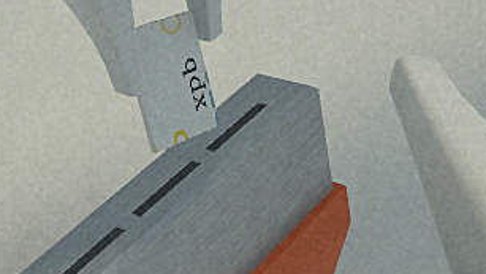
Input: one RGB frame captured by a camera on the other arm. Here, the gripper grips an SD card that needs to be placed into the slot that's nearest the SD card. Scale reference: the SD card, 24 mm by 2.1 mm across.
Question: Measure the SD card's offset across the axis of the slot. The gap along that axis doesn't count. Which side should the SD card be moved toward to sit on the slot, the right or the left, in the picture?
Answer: left
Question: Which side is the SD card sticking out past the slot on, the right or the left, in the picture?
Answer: right
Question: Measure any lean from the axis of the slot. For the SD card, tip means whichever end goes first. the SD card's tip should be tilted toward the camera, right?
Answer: no
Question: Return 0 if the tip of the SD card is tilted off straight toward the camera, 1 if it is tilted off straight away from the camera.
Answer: 0
